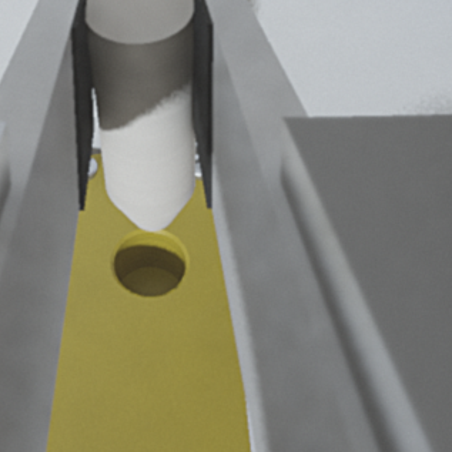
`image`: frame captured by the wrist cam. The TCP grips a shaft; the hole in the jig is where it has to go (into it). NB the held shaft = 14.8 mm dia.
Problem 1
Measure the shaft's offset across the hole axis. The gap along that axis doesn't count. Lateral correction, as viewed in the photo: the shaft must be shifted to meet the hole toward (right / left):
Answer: Left

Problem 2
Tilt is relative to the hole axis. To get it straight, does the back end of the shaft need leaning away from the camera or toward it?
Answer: Toward the camera

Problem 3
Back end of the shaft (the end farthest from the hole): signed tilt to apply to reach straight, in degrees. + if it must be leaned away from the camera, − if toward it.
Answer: -3°

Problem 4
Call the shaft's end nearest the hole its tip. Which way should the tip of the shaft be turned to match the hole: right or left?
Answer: Left

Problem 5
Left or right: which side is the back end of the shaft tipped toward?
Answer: Left

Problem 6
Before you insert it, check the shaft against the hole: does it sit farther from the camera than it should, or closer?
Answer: Closer

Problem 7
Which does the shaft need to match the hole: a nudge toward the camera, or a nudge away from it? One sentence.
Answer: It needs a nudge away from the camera.
